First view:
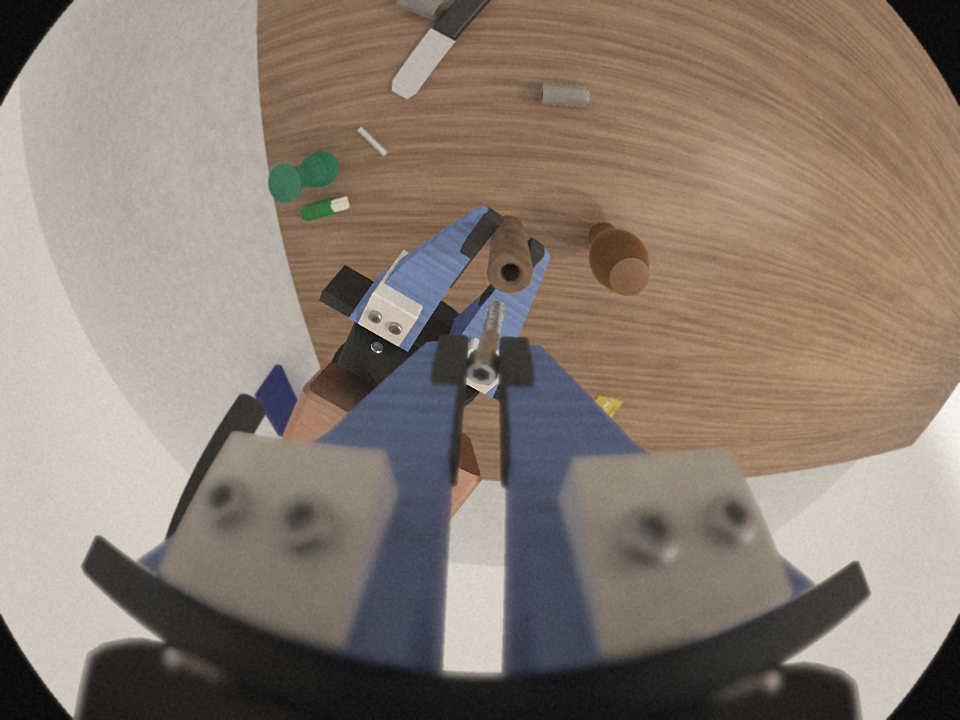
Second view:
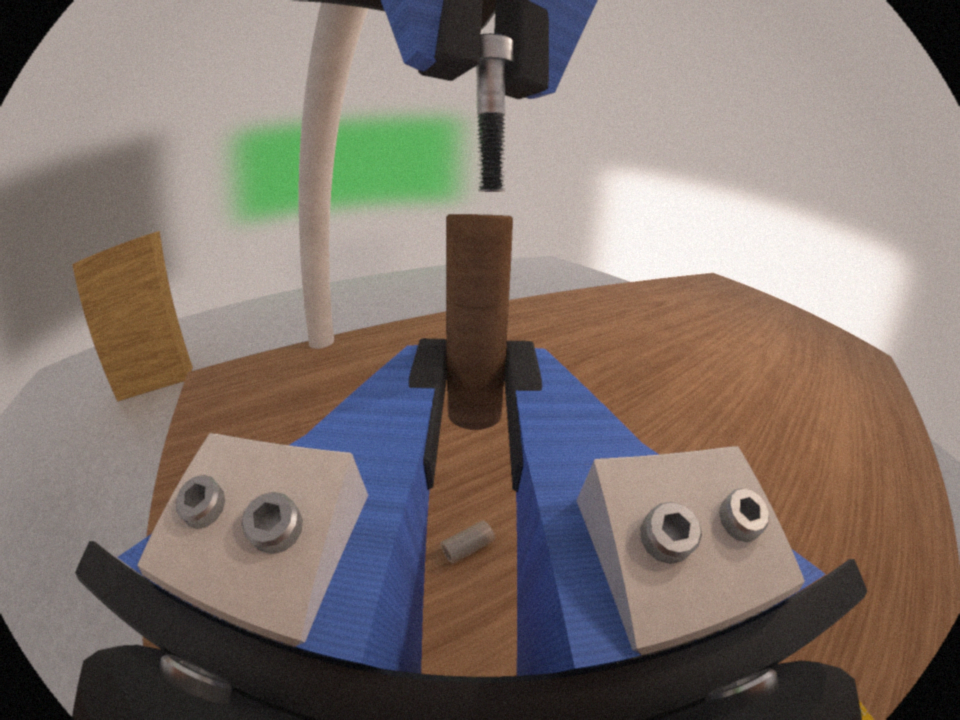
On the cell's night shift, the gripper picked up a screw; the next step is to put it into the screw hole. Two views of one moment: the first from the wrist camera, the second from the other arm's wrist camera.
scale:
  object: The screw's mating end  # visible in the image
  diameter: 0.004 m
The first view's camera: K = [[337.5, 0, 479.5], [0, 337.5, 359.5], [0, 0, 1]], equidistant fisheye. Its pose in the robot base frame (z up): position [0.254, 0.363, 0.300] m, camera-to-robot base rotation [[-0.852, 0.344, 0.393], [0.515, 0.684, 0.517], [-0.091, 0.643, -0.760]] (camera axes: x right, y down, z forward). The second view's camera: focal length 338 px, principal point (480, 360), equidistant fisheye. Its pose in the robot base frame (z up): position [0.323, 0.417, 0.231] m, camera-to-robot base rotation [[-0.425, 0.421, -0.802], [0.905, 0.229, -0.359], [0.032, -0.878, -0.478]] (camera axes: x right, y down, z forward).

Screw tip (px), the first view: (497, 306)
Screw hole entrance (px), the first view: (510, 273)
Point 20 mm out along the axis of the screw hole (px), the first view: (511, 315)
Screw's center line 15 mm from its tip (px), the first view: (487, 346)
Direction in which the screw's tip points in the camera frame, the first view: [0.17, -0.66, 0.73]
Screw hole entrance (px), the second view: (479, 214)
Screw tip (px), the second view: (491, 190)
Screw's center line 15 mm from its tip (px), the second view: (490, 90)
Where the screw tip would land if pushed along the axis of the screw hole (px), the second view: (490, 215)
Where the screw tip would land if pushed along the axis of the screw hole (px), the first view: (497, 299)
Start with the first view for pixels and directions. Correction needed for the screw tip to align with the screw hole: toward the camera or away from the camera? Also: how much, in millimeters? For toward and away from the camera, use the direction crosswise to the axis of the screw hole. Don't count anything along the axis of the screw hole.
7 mm toward
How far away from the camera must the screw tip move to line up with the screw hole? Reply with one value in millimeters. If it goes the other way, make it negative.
-7
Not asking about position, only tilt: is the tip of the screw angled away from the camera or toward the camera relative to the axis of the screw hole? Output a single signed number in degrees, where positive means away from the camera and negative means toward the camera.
-5
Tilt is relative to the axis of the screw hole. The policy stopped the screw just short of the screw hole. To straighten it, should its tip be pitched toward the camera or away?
Its tip should be pitched away from the camera.
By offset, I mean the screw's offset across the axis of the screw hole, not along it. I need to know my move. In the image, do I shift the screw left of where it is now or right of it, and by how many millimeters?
Right of it, 3 mm
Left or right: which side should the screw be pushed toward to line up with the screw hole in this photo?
right
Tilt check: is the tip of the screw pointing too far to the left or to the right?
right
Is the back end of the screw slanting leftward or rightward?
It slants leftward.
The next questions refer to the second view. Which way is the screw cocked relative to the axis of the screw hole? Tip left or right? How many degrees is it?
2° right
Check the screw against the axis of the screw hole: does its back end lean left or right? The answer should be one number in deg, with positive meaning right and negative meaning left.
-2
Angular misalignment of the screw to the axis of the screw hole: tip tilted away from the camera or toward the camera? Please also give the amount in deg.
8° away
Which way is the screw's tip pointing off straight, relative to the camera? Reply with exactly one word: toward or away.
away
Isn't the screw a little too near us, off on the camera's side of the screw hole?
Yes
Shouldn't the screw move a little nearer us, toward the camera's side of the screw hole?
No
